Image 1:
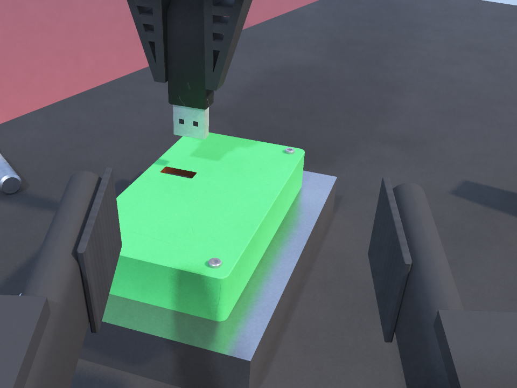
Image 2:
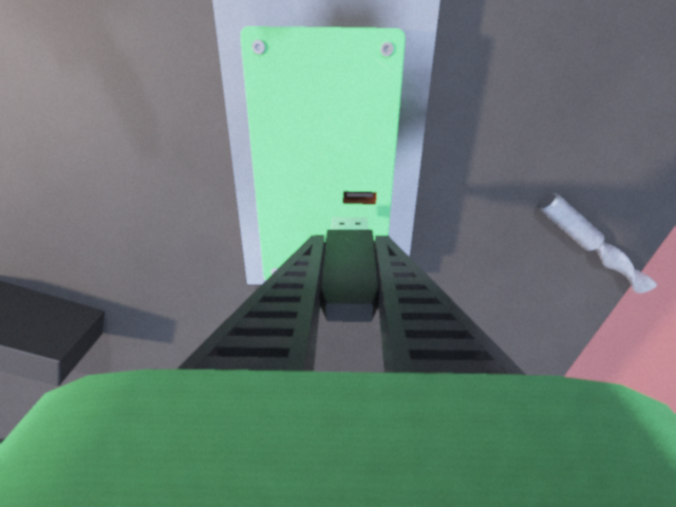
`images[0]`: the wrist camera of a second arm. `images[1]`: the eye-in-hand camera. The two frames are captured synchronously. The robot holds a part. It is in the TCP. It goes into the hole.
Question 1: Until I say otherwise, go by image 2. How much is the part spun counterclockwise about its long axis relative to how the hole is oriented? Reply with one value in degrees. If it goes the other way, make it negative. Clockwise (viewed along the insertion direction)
1
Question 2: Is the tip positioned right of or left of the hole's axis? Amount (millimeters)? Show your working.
Tip at (349, 222), hole at (359, 197)
Gap along the axis ≈ 14.1 mm
Pushed straight in, it lands at (349, 206)
Its miss has a component of 10.0 px left
Scale that way ≈ 2.68 px/mm
Offset = 10.0 / 2.68 = 3.7 mm
Answer: Left, 3.7 mm
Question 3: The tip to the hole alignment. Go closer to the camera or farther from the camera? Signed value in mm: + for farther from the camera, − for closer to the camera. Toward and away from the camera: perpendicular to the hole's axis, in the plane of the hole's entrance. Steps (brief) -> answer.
Image 2: tip at (349, 222), hole at (359, 197)
Image 1: tip at (191, 135), hole at (178, 172)
Let g be the gap along the axis, d the offset away from image 2's camera, and s the offset to the right in image 2
s ≈ -3.7 mm
In image 2 it looks 8.2 mm out along the axis: 0.36 g + 0.93 d + 0.03 s = 8.2
In image 1 it looks 13.4 mm out along the axis: 0.89 g + 0.43 d + 0.17 s = 13.4
Solving: g = 14.1 mm, d = 3.5 mm
Answer: -3.5
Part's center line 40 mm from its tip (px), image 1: (190, 23)
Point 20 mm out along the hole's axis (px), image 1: (177, 121)
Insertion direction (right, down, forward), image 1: [-0.05, 0.87, 0.49]
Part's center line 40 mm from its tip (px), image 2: (349, 288)
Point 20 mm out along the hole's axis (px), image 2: (360, 220)
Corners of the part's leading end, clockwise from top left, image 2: (332, 216), (367, 216), (367, 228), (332, 228)
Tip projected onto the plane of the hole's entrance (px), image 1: (191, 170)
